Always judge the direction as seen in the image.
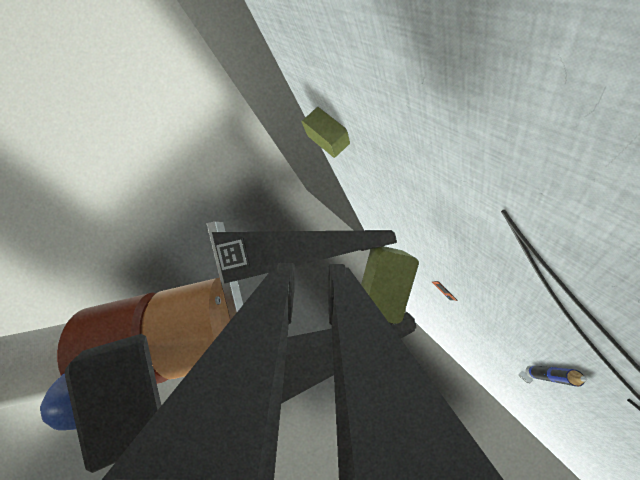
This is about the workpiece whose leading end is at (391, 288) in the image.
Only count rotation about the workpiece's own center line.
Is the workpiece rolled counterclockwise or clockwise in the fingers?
clockwise
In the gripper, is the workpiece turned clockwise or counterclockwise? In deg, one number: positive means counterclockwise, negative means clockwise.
-26
